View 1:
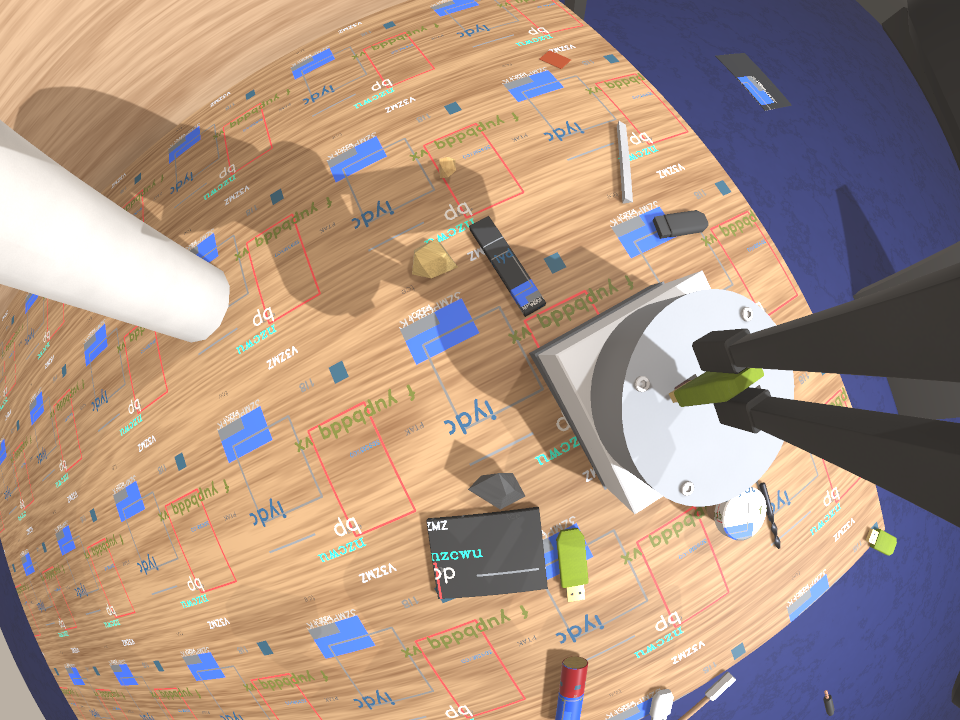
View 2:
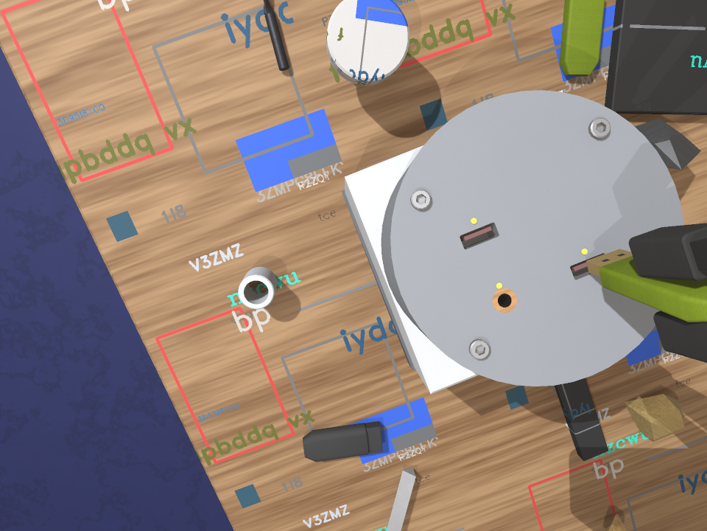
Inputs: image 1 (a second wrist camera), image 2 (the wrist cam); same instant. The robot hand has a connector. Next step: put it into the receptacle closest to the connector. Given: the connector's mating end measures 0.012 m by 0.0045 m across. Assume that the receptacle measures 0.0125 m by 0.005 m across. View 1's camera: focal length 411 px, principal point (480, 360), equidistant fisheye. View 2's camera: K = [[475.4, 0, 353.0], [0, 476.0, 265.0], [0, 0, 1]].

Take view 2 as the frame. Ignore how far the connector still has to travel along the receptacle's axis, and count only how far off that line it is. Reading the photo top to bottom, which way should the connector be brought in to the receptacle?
Toward the bottom

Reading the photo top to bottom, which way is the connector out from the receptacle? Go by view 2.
Toward the top

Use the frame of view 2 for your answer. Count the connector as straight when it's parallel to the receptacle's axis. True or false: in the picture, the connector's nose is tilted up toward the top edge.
True

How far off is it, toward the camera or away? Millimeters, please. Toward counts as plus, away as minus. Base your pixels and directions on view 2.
-4 mm

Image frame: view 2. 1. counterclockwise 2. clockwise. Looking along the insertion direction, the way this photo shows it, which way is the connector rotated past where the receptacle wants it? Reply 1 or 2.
2

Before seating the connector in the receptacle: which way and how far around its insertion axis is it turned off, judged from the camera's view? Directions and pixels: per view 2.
clockwise 3°

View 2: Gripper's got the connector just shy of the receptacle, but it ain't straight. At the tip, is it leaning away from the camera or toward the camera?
Toward
